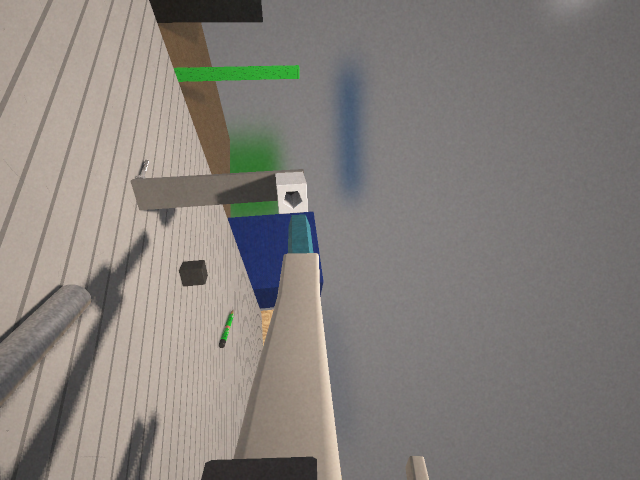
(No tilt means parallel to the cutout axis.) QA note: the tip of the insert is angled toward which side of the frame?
Right
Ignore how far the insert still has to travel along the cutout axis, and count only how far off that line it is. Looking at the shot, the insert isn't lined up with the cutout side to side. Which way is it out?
Right
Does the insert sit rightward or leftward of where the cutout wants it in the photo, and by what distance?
Rightward, 1.2 mm
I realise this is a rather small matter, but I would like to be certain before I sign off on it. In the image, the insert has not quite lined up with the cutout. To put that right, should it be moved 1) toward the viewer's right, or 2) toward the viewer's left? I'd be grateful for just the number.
2
